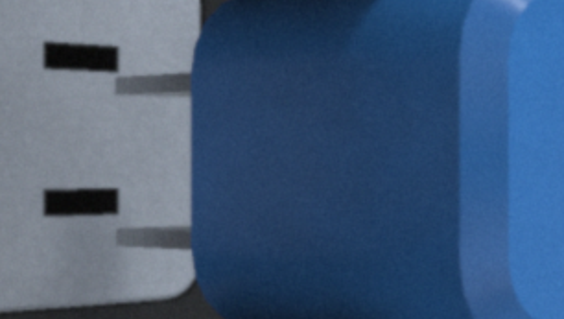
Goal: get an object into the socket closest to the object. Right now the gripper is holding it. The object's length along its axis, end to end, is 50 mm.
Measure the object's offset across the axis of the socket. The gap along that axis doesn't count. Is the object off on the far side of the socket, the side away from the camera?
Yes
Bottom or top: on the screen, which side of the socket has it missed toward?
bottom
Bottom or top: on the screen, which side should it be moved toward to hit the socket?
top
